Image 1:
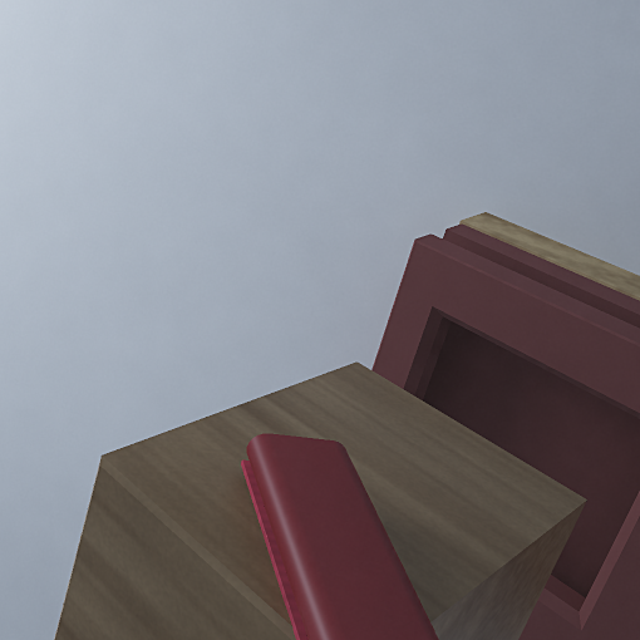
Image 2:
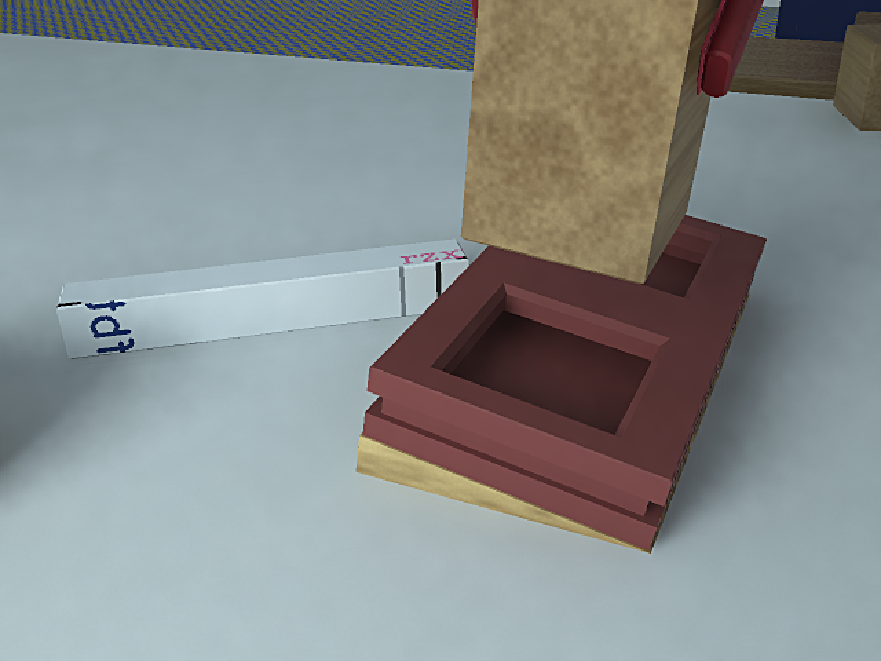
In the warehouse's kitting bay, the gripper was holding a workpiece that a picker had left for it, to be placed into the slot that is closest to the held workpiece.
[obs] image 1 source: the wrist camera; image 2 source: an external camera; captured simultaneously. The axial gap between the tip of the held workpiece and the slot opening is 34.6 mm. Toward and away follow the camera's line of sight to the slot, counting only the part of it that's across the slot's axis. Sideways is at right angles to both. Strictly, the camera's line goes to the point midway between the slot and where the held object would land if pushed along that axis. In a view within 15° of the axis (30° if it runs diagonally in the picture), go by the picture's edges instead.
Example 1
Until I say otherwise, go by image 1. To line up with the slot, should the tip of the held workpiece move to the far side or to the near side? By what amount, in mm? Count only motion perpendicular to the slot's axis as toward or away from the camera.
far side, 2.0 mm
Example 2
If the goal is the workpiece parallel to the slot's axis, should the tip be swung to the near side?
yes
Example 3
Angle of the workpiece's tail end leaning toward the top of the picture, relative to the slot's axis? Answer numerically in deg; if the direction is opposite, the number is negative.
1
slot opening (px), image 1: (503, 461)
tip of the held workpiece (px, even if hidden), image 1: (423, 519)
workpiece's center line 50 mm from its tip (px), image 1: (252, 625)
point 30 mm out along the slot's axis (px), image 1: (428, 513)
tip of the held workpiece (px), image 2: (578, 227)
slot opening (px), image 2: (556, 351)
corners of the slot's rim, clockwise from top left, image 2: (507, 288), (661, 339), (615, 430), (441, 365)
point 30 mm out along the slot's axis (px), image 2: (579, 248)
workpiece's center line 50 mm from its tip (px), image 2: (610, 8)
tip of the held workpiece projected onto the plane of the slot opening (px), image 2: (551, 347)
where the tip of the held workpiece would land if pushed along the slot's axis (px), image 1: (511, 457)
